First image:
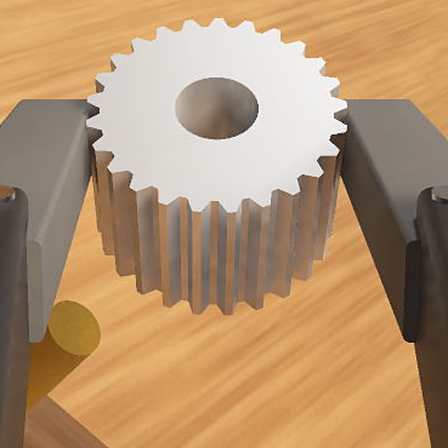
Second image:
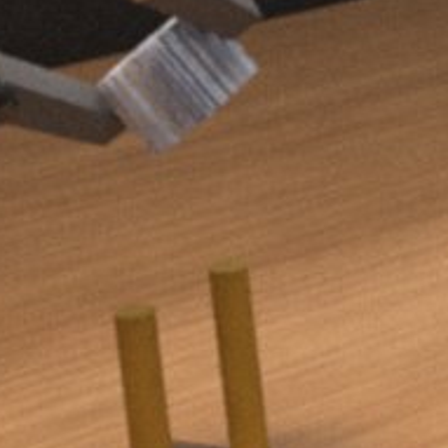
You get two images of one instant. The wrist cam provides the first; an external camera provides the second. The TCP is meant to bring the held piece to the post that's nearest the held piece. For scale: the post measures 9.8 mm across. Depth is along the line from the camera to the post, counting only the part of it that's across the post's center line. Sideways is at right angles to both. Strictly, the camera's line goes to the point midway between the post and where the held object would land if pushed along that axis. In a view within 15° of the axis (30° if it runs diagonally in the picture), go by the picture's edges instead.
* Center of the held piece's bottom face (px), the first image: (214, 213)
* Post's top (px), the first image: (74, 327)
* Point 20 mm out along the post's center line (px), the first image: (140, 263)
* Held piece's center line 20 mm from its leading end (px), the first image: (216, 118)
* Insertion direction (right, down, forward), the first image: [-0.56, 0.62, 0.55]
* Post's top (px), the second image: (227, 266)
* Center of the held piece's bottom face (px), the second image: (206, 112)
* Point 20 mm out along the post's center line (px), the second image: (218, 187)
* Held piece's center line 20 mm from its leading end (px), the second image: (152, 49)
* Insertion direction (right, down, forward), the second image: [0.11, 0.99, 0.10]
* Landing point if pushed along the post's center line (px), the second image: (225, 271)
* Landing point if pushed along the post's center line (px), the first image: (73, 347)

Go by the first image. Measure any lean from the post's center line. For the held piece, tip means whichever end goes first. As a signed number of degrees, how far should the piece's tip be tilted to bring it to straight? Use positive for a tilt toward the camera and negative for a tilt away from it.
+23°

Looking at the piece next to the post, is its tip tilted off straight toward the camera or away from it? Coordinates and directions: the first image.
Its tip is tilted off away from the camera.

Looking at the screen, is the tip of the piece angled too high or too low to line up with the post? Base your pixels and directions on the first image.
Too low

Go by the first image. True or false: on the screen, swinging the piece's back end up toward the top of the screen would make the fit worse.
True
